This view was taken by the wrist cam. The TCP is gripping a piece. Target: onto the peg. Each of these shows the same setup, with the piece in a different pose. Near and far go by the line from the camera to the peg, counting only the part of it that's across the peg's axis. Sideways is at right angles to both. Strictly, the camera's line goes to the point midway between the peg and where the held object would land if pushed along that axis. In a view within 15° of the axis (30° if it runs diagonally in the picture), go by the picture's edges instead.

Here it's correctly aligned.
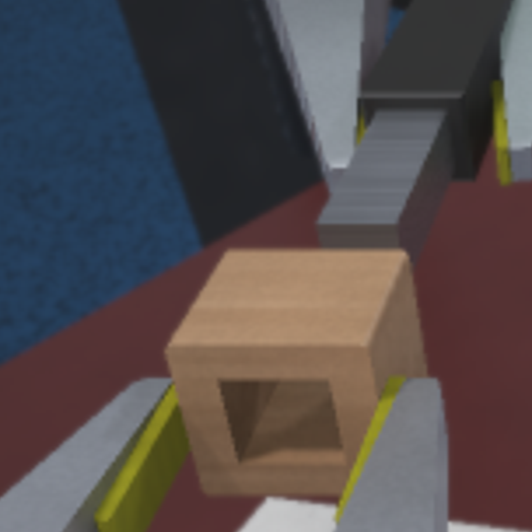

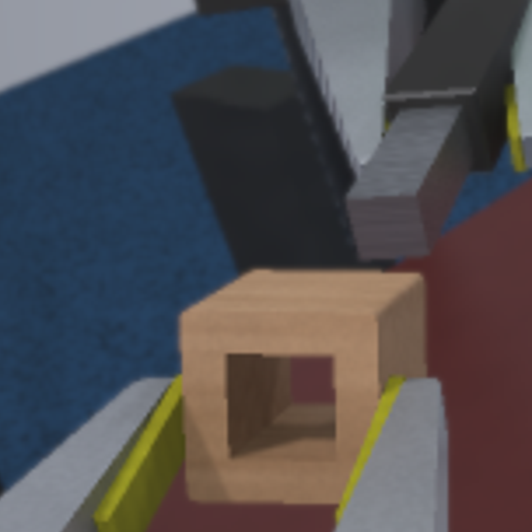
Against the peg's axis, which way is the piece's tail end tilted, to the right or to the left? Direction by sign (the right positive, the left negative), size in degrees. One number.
-10
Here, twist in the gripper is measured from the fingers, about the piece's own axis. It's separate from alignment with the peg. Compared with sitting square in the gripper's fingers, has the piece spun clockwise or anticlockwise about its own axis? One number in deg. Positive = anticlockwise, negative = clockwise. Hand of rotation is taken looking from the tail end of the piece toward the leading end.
0
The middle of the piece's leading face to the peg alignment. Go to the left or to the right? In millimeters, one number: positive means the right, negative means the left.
-2.0
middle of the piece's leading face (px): [338, 357]
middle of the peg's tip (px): [387, 227]
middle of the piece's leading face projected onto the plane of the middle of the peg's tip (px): [407, 225]

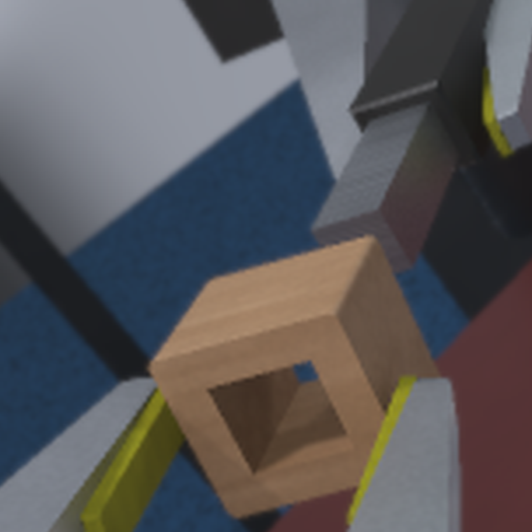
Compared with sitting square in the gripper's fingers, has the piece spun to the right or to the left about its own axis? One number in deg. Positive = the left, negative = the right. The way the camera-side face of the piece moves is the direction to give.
16
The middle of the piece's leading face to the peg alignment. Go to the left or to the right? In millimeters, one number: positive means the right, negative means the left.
-0.3
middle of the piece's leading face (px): [326, 331]
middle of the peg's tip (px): [362, 249]
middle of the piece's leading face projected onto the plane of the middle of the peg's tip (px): [373, 232]

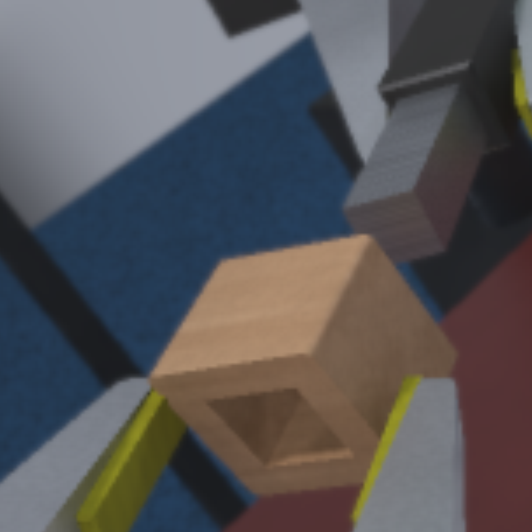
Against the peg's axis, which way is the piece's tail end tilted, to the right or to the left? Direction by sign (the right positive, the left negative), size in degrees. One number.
-2
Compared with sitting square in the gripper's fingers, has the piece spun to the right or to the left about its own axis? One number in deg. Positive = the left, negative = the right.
20
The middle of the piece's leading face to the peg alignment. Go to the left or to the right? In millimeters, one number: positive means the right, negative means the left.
1.6
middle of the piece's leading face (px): [341, 308]
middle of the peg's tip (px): [393, 230]
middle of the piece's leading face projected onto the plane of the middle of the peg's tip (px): [382, 220]

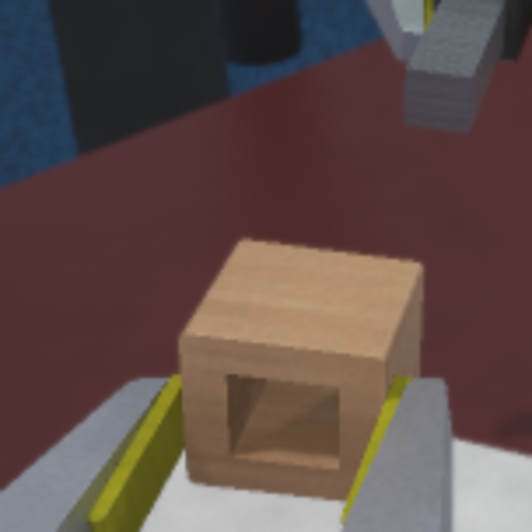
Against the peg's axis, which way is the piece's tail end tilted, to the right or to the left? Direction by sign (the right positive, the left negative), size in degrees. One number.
0
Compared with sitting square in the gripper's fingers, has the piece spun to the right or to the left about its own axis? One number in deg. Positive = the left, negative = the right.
-9
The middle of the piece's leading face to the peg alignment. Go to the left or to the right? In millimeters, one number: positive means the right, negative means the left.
0.4
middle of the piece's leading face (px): [331, 321]
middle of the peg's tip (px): [437, 101]
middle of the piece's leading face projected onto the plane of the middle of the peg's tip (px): [435, 100]

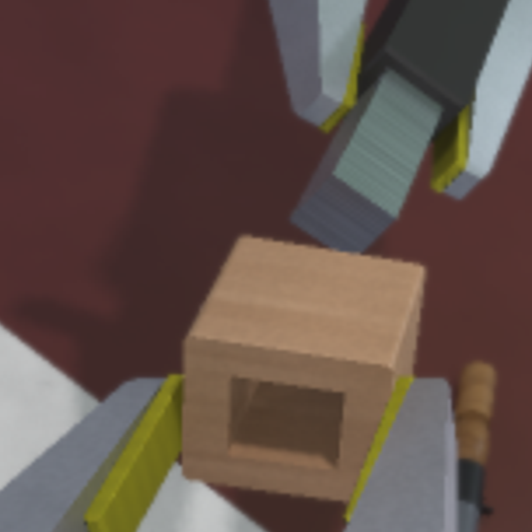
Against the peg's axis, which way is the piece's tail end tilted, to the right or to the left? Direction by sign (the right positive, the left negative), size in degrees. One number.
2
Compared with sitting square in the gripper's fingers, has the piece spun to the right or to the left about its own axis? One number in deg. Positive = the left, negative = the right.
-13
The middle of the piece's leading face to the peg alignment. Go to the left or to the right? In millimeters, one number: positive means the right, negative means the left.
-3.0
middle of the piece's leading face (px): [327, 318]
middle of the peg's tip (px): [342, 219]
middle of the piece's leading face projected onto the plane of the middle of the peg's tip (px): [373, 216]

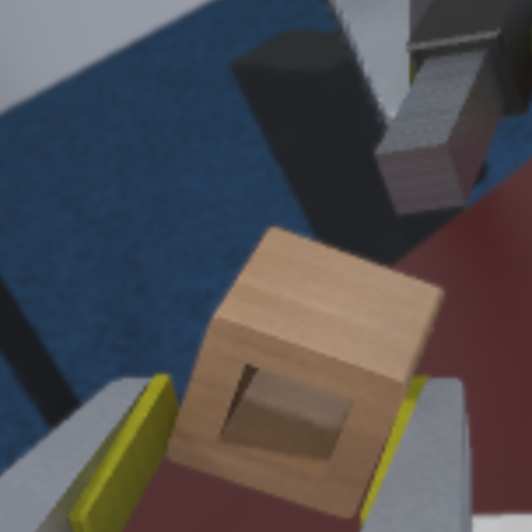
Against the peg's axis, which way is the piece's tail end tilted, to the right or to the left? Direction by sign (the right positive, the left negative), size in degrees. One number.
-1
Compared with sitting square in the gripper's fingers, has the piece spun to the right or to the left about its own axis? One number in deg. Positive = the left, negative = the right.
-25
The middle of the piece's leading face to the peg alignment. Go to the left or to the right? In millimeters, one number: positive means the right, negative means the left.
1.8
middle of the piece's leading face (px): [334, 324]
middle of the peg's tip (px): [420, 179]
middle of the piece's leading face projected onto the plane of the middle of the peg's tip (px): [399, 188]

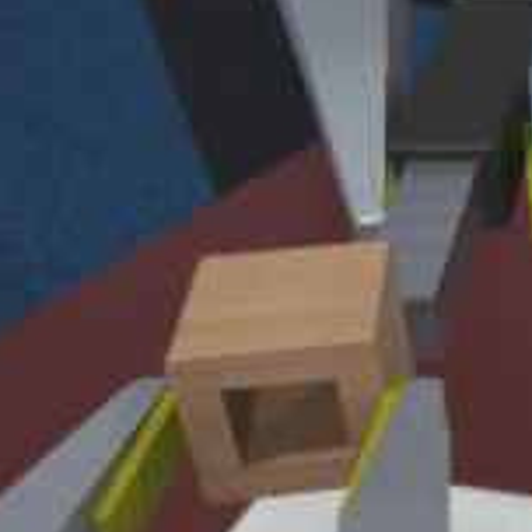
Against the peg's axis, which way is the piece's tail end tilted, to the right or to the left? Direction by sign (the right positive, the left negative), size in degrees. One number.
8
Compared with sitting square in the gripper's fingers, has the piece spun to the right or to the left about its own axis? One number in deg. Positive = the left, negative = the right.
0
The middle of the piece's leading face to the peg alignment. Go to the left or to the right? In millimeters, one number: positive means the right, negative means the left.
8.5
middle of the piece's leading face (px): [311, 317]
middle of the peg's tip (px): [397, 330]
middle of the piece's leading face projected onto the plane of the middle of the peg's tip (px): [322, 294]
